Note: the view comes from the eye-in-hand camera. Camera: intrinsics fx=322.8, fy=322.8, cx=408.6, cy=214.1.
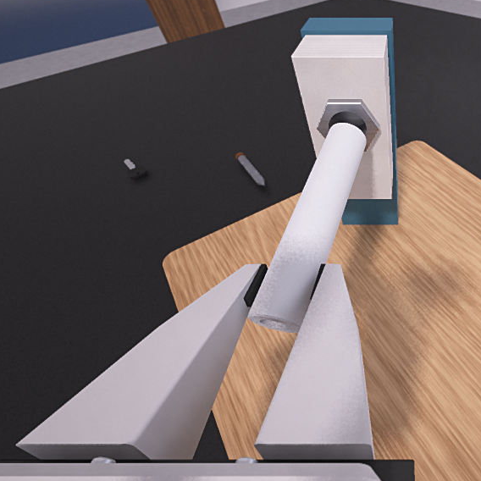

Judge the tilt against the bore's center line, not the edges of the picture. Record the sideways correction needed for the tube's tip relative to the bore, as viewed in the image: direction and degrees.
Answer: Left, 5°
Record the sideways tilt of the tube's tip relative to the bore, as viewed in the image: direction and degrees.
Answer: Right, 5°
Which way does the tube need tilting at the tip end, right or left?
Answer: Left
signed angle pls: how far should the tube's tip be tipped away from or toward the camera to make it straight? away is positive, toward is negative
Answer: +12°
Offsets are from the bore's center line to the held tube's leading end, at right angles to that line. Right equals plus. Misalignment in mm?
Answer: 1 mm
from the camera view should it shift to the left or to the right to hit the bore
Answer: to the left
